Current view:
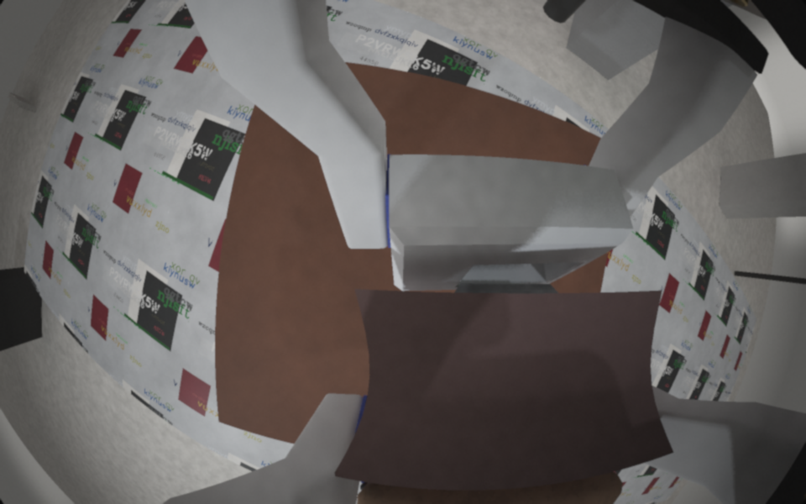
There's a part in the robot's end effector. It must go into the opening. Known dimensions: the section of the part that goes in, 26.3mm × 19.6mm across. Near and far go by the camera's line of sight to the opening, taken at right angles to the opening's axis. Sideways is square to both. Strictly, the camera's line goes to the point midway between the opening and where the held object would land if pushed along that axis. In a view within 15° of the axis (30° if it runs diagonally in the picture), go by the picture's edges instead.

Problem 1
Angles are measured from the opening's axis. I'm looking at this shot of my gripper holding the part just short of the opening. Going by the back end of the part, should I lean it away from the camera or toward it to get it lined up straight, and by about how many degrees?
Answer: Away from the camera, 10°
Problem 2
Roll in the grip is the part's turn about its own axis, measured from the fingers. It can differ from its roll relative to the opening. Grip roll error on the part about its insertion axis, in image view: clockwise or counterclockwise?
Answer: counterclockwise
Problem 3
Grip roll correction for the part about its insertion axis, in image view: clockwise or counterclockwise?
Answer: clockwise
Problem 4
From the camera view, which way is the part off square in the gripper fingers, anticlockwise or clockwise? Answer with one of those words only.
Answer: anticlockwise
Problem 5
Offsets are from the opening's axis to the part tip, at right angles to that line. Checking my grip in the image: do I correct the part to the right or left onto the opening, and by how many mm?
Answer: Right, 4.8 mm
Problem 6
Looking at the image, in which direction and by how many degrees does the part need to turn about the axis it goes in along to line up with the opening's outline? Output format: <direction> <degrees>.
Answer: clockwise 7
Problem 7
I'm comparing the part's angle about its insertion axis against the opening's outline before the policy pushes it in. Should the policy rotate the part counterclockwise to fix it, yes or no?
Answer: No.
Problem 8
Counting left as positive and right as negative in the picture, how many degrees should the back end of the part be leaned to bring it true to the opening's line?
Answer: -2°
